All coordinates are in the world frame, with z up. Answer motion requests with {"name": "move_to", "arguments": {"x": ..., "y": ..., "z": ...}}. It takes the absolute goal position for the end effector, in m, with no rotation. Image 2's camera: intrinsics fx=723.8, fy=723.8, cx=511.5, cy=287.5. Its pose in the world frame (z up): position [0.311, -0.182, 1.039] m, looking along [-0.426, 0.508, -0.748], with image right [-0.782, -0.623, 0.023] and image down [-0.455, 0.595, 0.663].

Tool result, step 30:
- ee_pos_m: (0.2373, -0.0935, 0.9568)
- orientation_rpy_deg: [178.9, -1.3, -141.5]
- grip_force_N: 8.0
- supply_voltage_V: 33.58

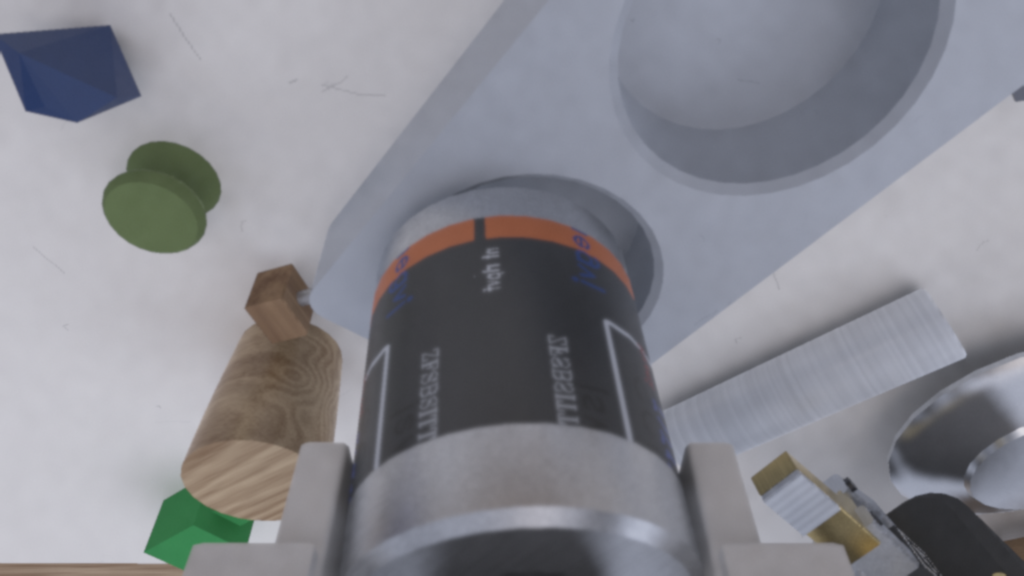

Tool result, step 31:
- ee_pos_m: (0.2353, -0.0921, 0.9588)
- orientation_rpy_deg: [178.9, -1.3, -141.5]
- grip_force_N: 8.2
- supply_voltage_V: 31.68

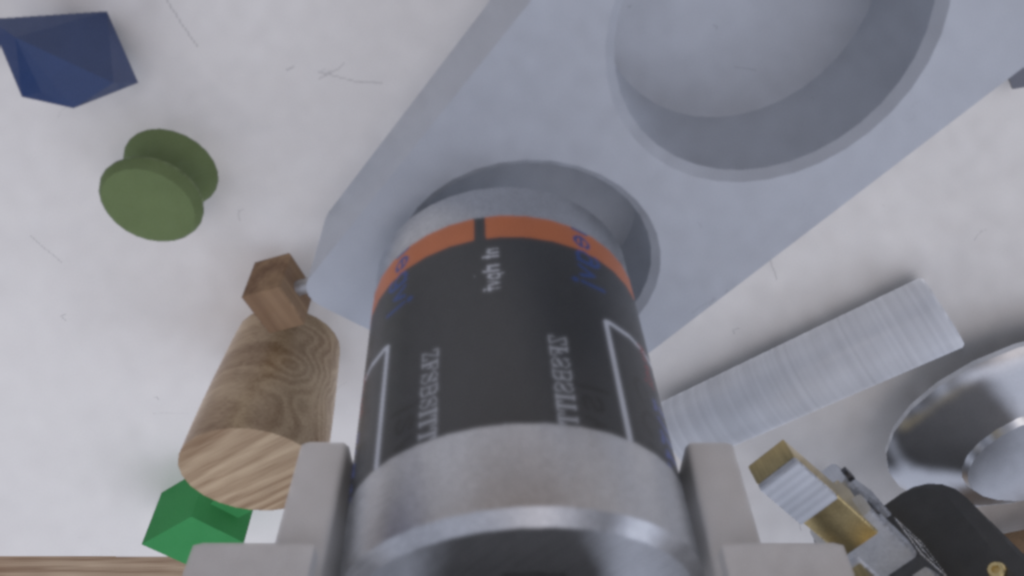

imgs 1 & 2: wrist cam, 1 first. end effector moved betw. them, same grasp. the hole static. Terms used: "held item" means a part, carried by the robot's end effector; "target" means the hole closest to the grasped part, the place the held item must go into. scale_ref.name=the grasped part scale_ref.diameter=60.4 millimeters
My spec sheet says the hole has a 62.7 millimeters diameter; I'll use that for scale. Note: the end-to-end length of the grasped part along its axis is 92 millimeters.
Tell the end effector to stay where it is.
{"name": "move_to", "arguments": {"x": 0.2353, "y": -0.0921, "z": 0.9588}}
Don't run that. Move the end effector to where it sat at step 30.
{"name": "move_to", "arguments": {"x": 0.2373, "y": -0.0935, "z": 0.9568}}
